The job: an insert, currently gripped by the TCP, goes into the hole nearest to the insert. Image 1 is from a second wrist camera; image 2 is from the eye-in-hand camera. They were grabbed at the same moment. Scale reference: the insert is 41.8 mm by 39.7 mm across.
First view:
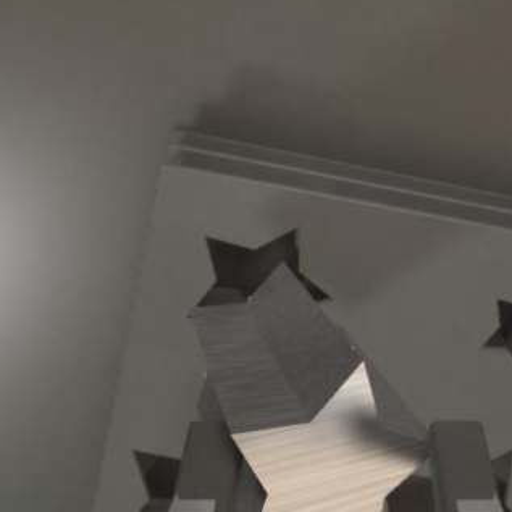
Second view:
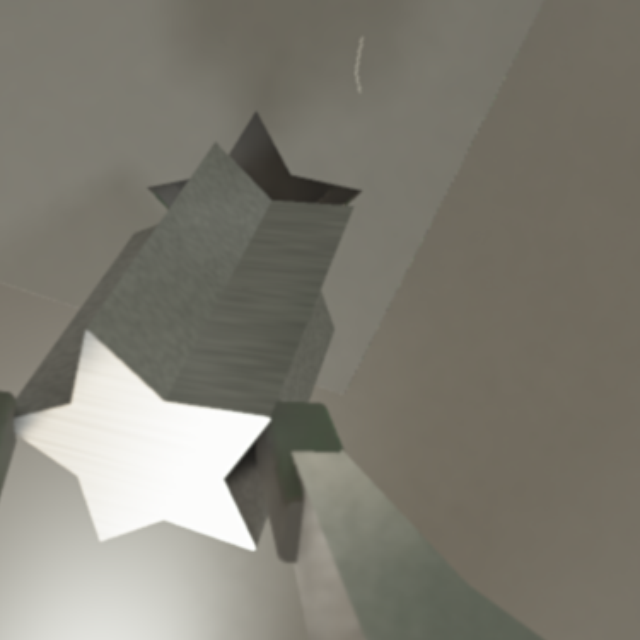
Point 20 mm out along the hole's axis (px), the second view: [248, 261]
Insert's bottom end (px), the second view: [246, 253]
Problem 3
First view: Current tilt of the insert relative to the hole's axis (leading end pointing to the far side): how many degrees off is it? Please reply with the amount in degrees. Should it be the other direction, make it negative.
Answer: 10
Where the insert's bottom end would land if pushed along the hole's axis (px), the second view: [250, 210]
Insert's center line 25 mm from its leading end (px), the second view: [205, 331]
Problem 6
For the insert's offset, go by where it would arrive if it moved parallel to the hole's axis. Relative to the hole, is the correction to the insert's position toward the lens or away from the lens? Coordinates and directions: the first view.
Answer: Toward the lens
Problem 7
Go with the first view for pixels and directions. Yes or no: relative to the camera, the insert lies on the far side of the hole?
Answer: Yes
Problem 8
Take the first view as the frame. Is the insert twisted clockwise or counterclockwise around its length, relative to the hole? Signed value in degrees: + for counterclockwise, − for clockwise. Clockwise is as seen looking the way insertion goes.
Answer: 15
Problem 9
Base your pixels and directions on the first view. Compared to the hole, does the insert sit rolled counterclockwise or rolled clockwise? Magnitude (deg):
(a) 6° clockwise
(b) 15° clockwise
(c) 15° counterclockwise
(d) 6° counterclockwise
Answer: c
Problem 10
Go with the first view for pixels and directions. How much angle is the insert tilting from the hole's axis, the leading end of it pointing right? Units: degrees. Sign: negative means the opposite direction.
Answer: -12
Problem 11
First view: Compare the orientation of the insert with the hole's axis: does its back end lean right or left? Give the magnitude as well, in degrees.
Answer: Right, 12°
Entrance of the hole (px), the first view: [258, 288]
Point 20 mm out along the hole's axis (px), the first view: [259, 329]
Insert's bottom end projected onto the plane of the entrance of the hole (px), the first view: [260, 295]
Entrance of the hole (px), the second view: [251, 221]
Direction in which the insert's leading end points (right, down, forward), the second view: [0.36, -0.62, 0.69]
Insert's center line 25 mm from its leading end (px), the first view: [287, 391]
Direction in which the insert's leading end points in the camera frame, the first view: [-0.33, -0.13, 0.93]
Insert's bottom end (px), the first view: [262, 342]
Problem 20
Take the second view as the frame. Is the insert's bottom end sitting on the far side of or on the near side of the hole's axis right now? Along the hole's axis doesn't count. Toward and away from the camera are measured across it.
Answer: Near side
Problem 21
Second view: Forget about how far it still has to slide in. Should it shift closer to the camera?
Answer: No
